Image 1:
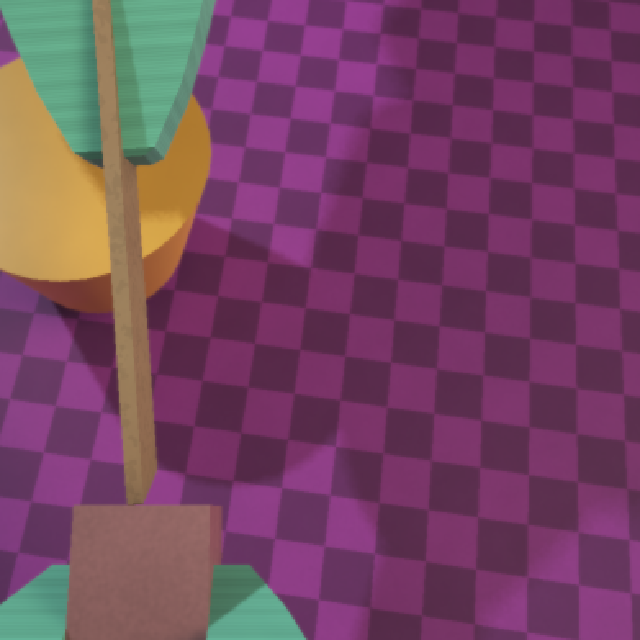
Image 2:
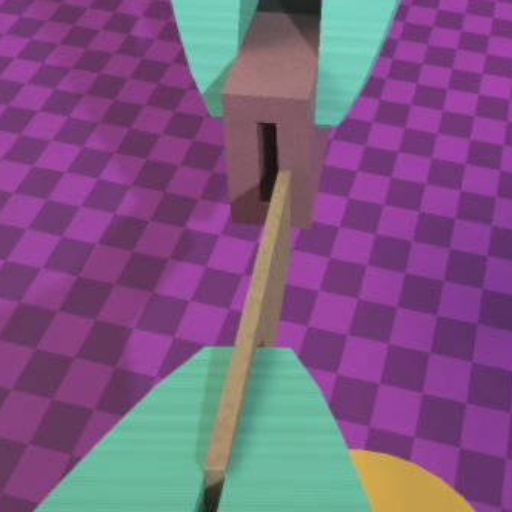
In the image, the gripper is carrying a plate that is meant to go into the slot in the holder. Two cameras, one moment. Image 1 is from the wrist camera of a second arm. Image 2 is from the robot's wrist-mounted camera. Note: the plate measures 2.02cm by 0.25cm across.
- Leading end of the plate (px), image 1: (143, 487)
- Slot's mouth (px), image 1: (157, 505)
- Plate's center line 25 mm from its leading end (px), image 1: (132, 331)
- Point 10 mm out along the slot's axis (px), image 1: (159, 436)
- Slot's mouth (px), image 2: (268, 164)
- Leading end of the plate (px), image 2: (284, 214)
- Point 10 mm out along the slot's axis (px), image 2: (258, 197)
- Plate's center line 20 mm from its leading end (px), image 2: (273, 264)
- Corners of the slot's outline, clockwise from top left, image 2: (256, 122), (276, 124), (279, 204), (260, 202)
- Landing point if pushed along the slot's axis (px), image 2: (286, 205)
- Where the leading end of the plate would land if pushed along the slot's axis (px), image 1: (142, 505)
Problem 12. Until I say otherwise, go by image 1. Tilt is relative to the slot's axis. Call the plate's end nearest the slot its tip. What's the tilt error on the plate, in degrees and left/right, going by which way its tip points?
6° right
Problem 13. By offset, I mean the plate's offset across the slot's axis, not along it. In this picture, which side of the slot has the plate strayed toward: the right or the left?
It has strayed toward the left.
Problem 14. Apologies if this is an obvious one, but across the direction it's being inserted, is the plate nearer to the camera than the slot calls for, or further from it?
further
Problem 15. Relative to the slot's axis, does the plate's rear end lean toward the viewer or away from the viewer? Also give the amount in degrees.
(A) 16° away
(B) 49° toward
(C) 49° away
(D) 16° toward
D
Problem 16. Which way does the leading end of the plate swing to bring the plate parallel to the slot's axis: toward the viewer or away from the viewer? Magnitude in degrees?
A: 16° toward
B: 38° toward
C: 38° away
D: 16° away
A
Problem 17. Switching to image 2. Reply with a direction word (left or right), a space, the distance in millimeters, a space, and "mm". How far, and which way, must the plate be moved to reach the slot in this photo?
left 6.0 mm
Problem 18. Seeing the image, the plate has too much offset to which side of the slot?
The right
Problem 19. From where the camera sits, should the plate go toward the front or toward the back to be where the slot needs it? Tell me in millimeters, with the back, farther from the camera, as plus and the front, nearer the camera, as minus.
-9.9 mm
